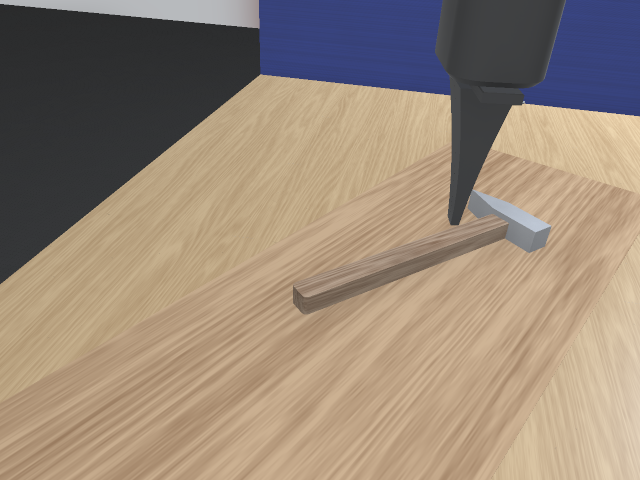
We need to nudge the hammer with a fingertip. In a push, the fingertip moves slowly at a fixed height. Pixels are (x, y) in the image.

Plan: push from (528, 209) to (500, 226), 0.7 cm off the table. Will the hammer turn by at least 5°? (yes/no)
no
